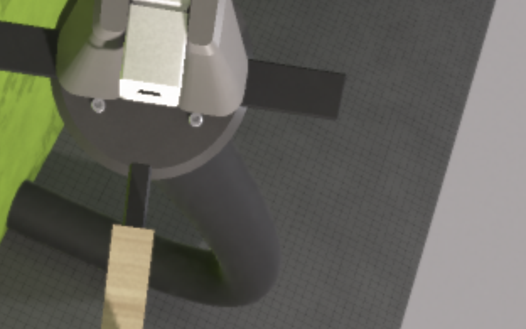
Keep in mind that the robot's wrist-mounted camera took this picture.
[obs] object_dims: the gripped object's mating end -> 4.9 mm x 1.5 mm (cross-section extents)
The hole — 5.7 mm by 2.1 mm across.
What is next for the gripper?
It's lined up and straight, so slide it straight in.
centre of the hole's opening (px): (149, 93)
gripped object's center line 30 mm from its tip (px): (124, 307)
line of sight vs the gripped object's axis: 71°
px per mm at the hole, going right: 4.8
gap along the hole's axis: 15 mm
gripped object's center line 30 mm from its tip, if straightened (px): (124, 307)
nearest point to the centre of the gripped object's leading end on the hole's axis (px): (140, 164)
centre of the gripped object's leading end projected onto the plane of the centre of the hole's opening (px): (149, 93)
